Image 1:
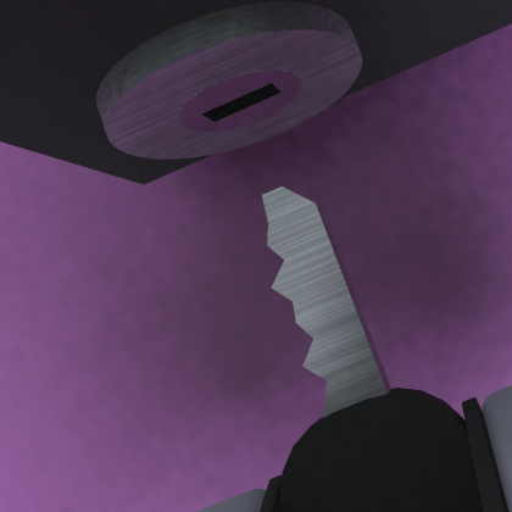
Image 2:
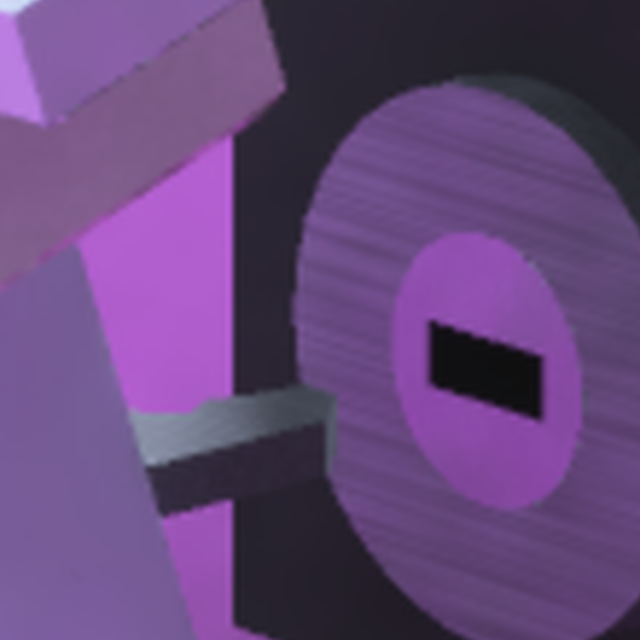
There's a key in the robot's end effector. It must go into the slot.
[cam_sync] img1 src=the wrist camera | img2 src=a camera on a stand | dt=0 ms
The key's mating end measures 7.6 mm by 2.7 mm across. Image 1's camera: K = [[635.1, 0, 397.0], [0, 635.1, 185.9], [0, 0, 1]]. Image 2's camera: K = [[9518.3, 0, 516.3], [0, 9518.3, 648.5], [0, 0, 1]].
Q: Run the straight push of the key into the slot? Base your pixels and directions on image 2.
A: Yes. It's lined up and straight, so push it straight in.
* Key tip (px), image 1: (275,192)
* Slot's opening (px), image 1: (242,102)
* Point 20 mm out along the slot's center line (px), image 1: (306,275)
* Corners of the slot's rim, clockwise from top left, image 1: (201,113), (271,82), (281,92), (214,121)
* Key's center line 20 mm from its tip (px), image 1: (343,376)
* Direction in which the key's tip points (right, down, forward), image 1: [-0.37, -0.91, 0.19]
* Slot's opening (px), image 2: (486,370)
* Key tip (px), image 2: (321,416)
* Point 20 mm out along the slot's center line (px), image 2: (171,452)
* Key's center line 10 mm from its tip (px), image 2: (160,458)
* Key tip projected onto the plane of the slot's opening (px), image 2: (486,374)
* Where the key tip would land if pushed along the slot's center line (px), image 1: (242,103)
